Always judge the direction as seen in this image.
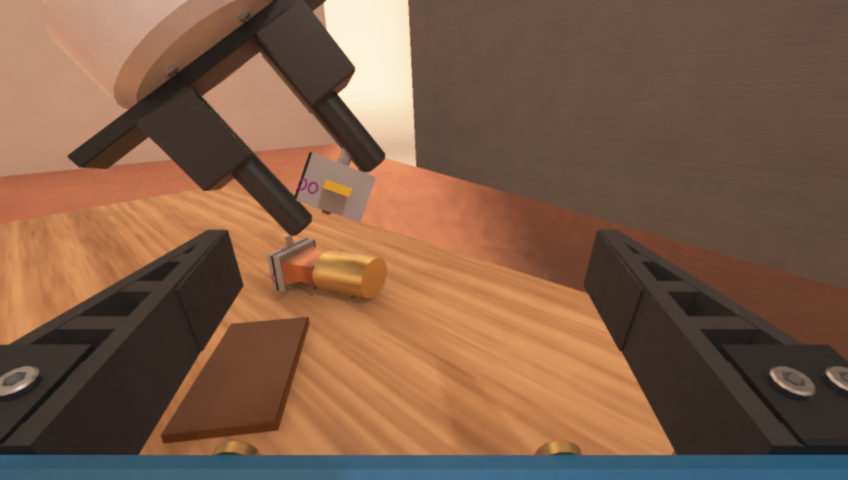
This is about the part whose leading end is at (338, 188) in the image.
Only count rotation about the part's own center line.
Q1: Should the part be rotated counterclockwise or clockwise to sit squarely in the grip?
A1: clockwise
